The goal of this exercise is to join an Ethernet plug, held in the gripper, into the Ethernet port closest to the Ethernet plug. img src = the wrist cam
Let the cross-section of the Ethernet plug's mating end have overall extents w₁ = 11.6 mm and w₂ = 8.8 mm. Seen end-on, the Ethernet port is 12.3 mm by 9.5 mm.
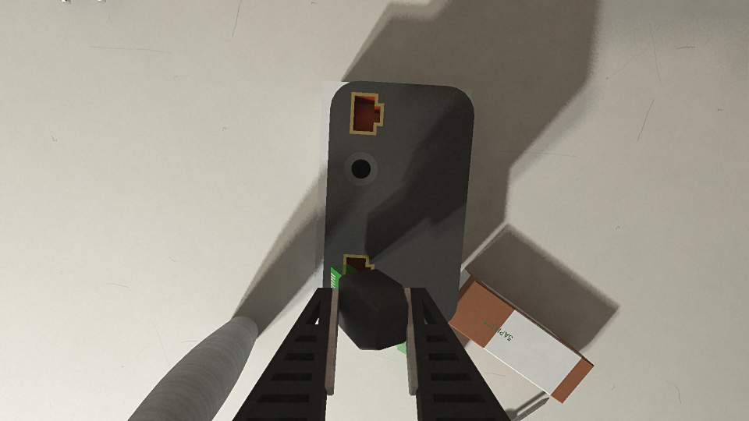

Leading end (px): (339, 280)
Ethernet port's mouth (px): (355, 273)
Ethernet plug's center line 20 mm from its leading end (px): (366, 303)
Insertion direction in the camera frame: [0.00, -0.12, 0.99]
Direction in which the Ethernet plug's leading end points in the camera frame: [-0.49, -0.18, 0.85]
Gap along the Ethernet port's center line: 9 mm
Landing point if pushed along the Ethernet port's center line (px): (341, 272)

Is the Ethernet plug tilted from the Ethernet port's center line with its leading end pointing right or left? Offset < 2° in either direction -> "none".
Left

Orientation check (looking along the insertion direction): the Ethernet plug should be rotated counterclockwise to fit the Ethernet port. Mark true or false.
False

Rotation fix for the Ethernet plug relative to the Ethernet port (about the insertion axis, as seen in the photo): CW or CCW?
CW

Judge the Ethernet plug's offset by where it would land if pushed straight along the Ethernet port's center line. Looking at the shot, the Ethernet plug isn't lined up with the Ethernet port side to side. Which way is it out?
Left
